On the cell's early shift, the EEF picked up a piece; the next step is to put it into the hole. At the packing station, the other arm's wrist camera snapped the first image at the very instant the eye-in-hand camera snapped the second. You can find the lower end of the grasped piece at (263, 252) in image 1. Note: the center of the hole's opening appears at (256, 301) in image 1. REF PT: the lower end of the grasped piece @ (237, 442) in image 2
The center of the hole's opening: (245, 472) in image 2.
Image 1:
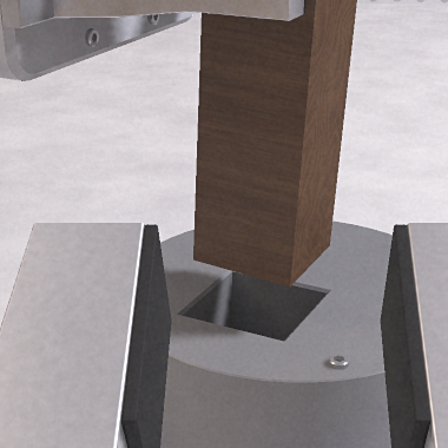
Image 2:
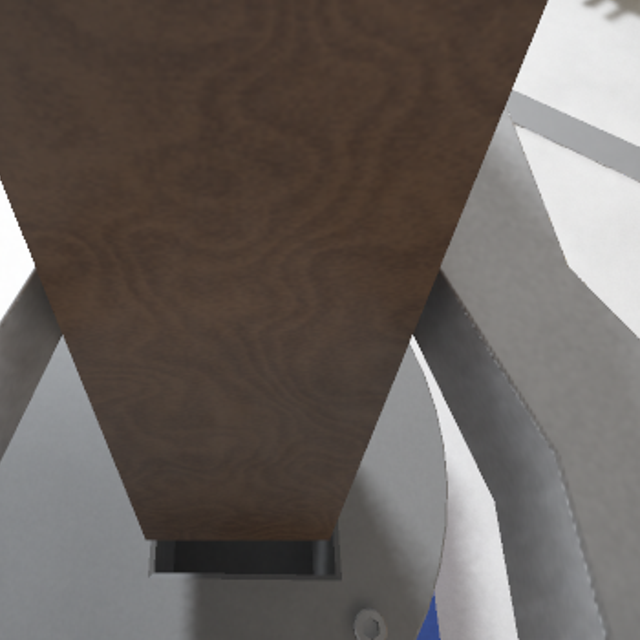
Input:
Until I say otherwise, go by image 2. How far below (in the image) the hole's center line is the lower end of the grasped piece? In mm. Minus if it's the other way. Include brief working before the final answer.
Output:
Tip at (237, 442), hole at (245, 472)
Gap along the axis ≈ 17.2 mm
Pushed straight in, it lands at (237, 464)
Its miss has a component of 8.4 px up in the image
Scale that way ≈ 5.26 px/mm
Offset = 8.4 / 5.26 = 1.6 mm
So: -1.6
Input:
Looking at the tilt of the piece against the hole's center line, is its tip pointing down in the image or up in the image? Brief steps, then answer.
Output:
Tip at (237, 442)
50 mm back along its center line: (237, 327)
If it were straight, that would be at (237, 347)
The difference has a component of 20.2 px up in the image
At about 7.04 px/mm, that's 20.2 / 7.04 = 2.9 mm
Its top leans asin(2.9 / 50) = 3° that way, so its tip points down in the image
So: down
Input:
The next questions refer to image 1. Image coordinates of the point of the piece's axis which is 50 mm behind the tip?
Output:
(274, 98)
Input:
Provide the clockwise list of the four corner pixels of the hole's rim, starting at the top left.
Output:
(181, 313), (232, 269), (327, 290), (283, 339)
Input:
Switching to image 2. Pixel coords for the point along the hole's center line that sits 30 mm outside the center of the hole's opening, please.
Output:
(246, 433)
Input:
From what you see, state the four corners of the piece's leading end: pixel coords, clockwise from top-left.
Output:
(158, 359), (316, 359), (329, 540), (145, 539)
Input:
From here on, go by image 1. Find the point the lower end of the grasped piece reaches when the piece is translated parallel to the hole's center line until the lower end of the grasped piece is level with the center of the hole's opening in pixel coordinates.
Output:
(262, 300)
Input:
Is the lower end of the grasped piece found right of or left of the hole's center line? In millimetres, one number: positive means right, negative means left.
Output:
2.1
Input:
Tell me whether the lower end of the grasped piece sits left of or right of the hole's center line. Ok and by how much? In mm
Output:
right, 2.1 mm
